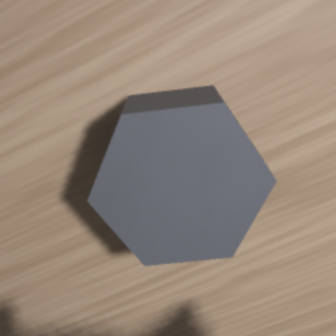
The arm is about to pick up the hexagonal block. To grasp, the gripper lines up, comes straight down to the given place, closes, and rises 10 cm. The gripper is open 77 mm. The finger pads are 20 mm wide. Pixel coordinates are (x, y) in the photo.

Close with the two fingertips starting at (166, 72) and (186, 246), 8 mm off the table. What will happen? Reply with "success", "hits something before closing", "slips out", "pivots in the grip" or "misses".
success
